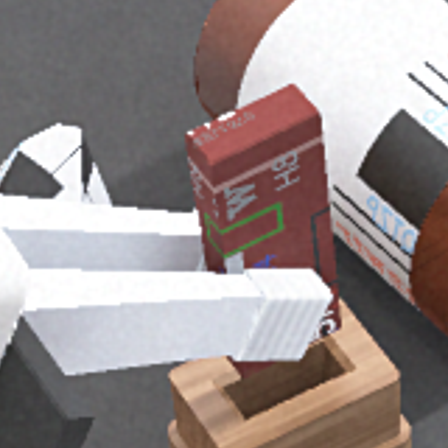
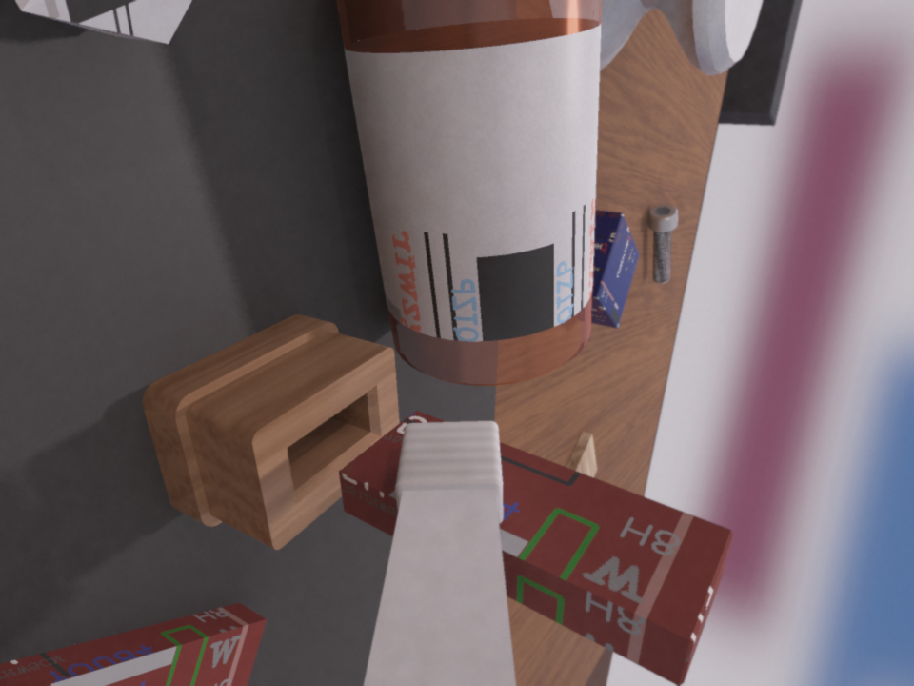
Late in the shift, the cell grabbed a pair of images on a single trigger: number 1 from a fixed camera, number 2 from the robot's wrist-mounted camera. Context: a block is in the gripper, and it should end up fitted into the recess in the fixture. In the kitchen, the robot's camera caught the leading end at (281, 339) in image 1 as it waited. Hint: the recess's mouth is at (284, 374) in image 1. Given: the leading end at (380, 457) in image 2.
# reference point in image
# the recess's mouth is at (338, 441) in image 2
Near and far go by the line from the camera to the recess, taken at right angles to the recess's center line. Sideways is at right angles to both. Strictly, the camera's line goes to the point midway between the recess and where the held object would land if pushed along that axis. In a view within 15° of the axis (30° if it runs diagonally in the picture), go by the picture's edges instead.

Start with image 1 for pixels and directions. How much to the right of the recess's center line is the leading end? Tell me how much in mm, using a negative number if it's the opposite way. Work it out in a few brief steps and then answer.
Leading end at (281, 339), recess at (284, 374)
Gap along the axis ≈ 10.8 mm
Pushed straight in, it lands at (284, 374)
Its miss has a component of 0.2 px left
Scale that way ≈ 4.94 px/mm
Offset = 0.2 / 4.94 = 0.0 mm
=> 0.0

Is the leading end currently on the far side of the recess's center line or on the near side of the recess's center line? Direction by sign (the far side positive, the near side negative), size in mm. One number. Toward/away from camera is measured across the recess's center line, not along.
0.0

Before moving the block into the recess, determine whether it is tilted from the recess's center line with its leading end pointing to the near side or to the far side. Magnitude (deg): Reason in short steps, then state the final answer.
If it were straight, the block would be seen about 41° from end-on
It's seen about 39° from end-on
Its rear end leans 41 - 39 = 2° to the near side, so its leading end points to the far side
=> Far side, 2 degrees

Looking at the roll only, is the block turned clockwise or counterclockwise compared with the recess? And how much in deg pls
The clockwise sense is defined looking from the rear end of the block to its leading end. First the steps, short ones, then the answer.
Across its leading end, its midline runs from (233, 364) to (327, 315)
Matched to the recess, that would run from (232, 363) to (328, 316)
So it's rolled about 2° counterclockwise
=> Counterclockwise, 2 degrees

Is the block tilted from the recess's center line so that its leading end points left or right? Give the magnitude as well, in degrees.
Right, 2 degrees

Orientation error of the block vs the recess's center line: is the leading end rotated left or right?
Right

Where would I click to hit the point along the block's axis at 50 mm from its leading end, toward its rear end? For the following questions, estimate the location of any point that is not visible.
(258, 168)

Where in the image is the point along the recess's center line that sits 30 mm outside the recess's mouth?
(275, 274)

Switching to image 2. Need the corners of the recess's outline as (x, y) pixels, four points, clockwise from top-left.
(293, 450), (372, 394), (376, 433), (300, 493)

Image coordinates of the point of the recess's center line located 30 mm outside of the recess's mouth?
(464, 489)

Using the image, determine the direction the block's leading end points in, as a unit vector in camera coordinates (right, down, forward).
[-0.83, -0.25, 0.50]

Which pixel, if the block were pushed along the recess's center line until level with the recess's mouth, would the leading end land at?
(338, 441)

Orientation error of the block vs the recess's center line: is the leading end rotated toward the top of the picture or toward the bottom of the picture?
Up

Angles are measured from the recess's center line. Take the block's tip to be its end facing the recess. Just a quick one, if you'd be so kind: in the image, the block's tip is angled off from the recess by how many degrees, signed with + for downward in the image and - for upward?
-3°
